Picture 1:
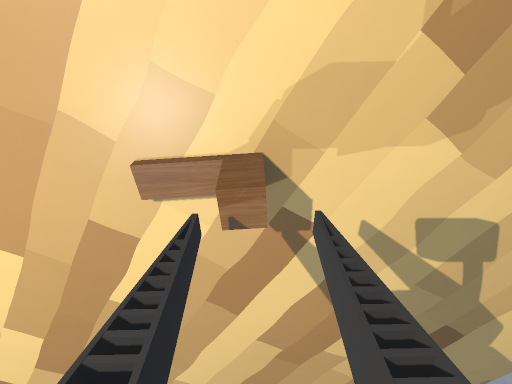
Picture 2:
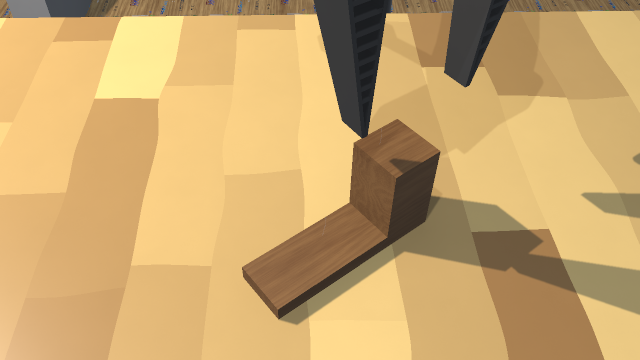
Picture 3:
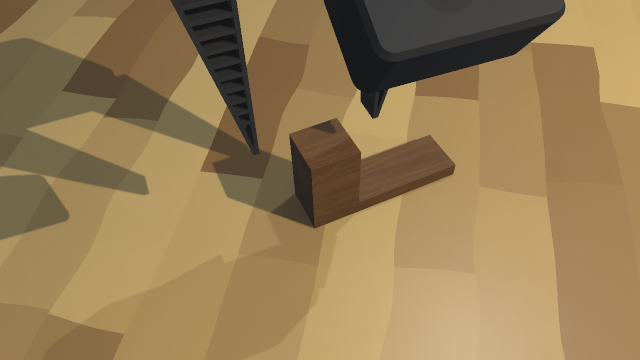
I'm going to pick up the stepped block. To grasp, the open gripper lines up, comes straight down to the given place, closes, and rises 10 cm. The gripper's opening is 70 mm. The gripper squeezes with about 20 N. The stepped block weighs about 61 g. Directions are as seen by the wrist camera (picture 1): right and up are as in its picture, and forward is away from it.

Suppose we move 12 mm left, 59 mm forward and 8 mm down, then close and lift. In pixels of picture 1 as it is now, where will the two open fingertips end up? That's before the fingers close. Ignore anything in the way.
(201, 225) and (283, 223)

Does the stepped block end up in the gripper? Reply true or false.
false
